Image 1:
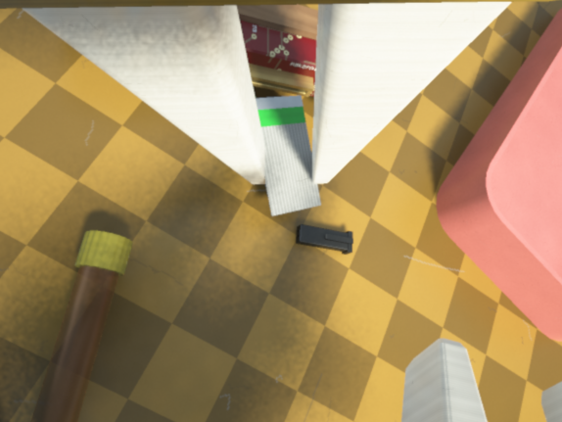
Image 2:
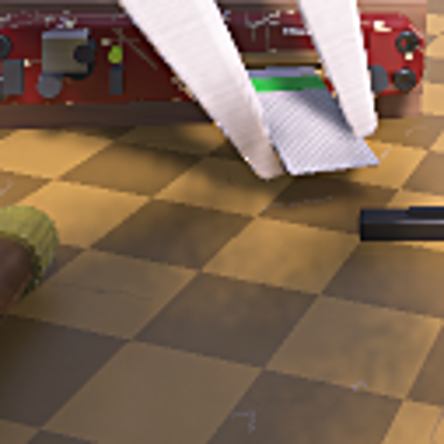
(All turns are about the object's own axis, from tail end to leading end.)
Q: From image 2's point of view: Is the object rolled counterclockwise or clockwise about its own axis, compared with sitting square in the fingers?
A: clockwise
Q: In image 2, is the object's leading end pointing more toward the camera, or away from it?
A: away
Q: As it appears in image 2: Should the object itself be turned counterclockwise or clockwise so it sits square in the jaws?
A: counterclockwise
